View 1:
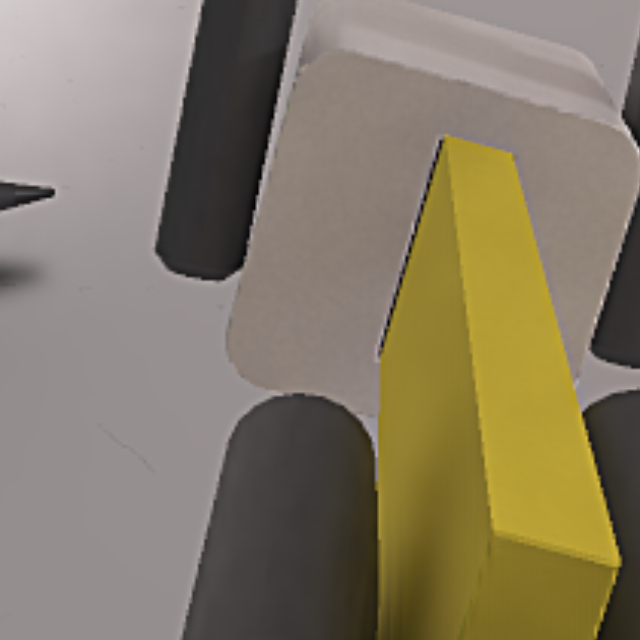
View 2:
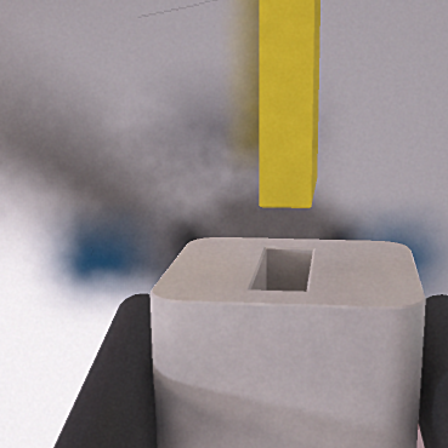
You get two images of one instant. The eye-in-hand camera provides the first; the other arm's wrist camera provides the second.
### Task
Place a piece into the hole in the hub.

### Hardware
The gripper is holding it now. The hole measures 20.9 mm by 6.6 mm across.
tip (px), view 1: [445, 257]
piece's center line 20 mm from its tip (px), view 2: [292, 20]
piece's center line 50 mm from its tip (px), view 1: [463, 459]
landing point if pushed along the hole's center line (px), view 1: [442, 228]
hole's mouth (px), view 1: [443, 260]
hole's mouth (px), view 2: [284, 266]
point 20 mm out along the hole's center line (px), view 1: [449, 323]
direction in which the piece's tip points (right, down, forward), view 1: [0.00, -0.29, 0.96]
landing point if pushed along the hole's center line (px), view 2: [290, 272]
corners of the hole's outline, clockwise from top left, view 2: [266, 246], [313, 248], [306, 290], [249, 289]
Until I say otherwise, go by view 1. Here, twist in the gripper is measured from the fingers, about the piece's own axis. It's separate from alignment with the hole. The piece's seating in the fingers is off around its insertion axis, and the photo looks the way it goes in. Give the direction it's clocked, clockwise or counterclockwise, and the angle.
clockwise, 16.9°
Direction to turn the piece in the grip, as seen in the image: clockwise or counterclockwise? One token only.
counterclockwise
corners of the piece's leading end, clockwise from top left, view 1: [445, 134], [512, 152], [444, 375], [379, 358]
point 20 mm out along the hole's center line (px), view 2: [285, 108]
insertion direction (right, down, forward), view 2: [-0.01, 0.96, 0.29]
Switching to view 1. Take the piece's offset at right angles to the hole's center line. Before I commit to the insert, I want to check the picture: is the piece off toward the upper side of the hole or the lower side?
It's off toward the upper side in the picture.
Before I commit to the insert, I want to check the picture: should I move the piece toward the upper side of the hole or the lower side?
Move it toward the lower side in the picture.
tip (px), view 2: [290, 192]
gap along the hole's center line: 10.2 mm
